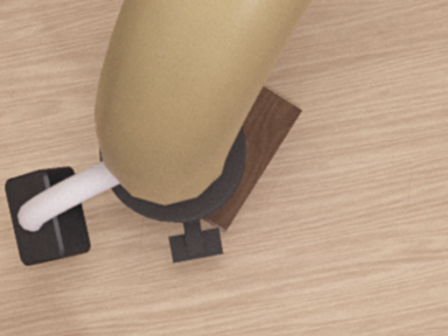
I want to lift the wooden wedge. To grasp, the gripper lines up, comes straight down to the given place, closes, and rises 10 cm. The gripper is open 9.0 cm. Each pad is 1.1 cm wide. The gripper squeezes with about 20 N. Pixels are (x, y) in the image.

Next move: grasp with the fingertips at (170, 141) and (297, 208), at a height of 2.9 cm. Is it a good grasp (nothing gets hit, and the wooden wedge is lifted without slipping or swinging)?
No.
